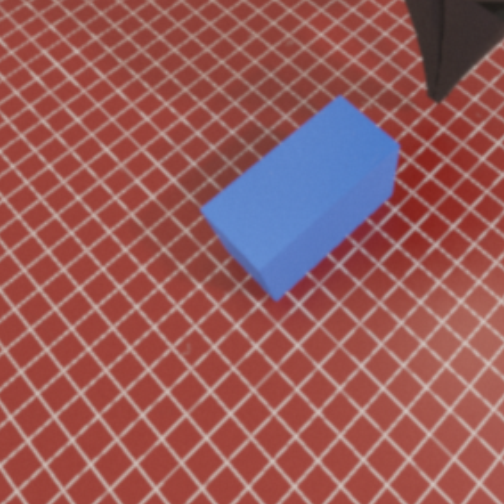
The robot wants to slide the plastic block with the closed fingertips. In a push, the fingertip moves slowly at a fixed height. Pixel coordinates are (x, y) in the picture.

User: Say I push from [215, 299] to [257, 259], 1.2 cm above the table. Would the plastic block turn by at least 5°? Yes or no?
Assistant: No
